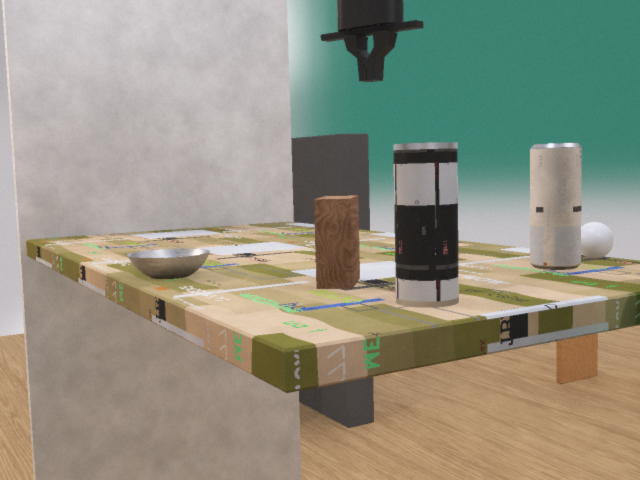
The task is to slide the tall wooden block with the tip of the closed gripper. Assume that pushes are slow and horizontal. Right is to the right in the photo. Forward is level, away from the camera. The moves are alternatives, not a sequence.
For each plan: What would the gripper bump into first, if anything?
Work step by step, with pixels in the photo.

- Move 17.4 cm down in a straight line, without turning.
Path of the gripper's tip: (371, 81) to (374, 265)
Height above the table: 19.5 cm to 2.1 cm
After 13.8 cm, a finger hits the tall wooden block at (351, 198).
Answer: The tall wooden block

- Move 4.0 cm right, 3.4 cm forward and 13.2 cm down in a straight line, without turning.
Path of the gripper's tip: (371, 81) to (411, 218)
Height above the table: 19.5 cm to 6.3 cm
Nothing is in the way.
Answer: Nothing

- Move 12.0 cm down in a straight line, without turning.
Path of the gripper's tip: (371, 81) to (373, 209)
Height above the table: 19.5 cm to 7.5 cm
Nothing is in the way.
Answer: Nothing

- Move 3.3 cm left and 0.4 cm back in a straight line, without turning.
Path of the gripper's tip: (371, 81) to (335, 81)
Height above the table: 19.5 cm to 19.5 cm
Nothing is in the way.
Answer: Nothing
